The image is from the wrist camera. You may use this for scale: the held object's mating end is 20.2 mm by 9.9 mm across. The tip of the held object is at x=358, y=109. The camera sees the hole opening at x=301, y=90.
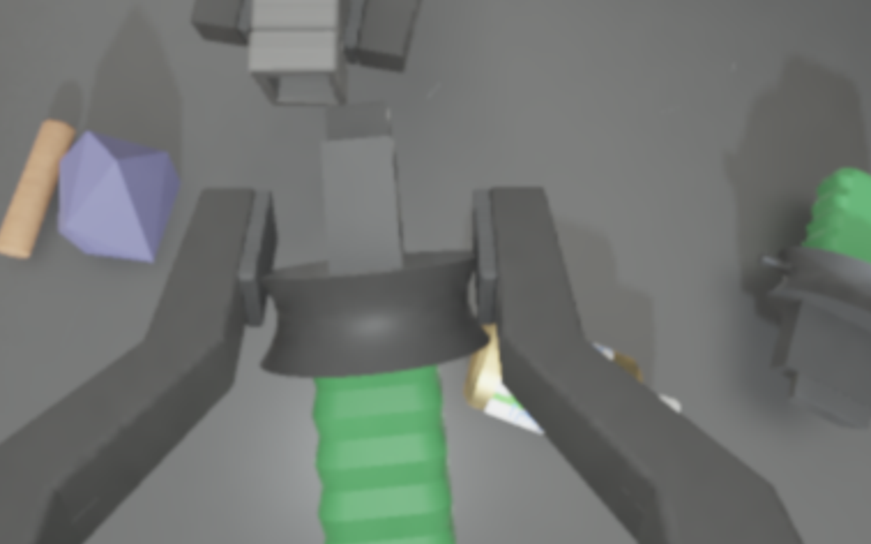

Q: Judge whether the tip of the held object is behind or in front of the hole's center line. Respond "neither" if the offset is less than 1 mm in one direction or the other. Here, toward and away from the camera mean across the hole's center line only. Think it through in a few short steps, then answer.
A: Tip at x=358, y=109, hole at x=301, y=90
Gap along the axis ≈ 6.2 mm
Pushed straight in, it lands at x=359, y=73
Its miss has a component of 17.6 px toward the viewer
Scale that way ≈ 1.47 px/mm
Offset = 17.6 / 1.47 = 12.0 mm
Answer: in front
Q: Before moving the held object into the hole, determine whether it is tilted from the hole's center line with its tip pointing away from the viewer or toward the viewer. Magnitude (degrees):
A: 7 deg toward
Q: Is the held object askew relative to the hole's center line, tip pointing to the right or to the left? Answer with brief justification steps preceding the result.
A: Tip at x=358, y=109
50 mm back along its center line: x=383, y=429
If it were straight, that would be at x=352, y=439
The difference has a component of 32.6 px to the right
At about 6.58 px/mm, that's 32.6 / 6.58 = 5.0 mm
Its rear end leans asin(5.0 / 50) = 6° that way, so its tip points to the left
Answer: left
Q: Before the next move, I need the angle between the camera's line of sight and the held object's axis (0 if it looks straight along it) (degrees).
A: 84
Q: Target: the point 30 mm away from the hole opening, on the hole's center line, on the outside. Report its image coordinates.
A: x=293, y=260
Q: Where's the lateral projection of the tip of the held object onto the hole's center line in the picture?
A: x=299, y=123
